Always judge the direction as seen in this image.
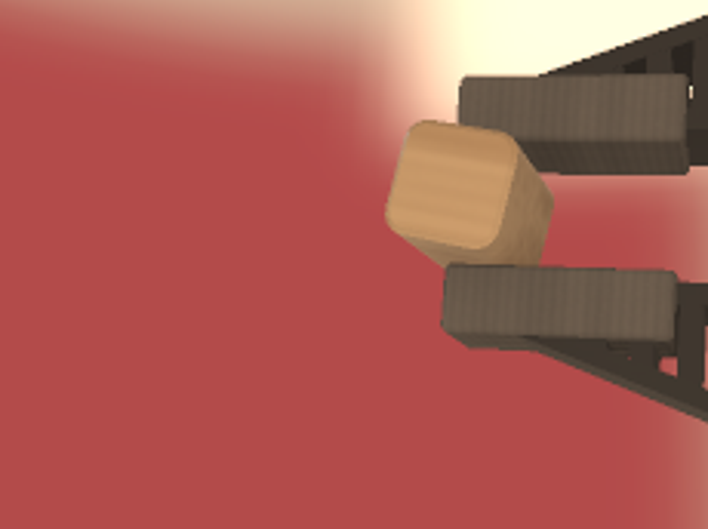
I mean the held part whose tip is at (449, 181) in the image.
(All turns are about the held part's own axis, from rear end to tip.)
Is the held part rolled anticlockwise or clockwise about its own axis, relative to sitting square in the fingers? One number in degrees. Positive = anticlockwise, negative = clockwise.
-10

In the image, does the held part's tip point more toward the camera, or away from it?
Toward
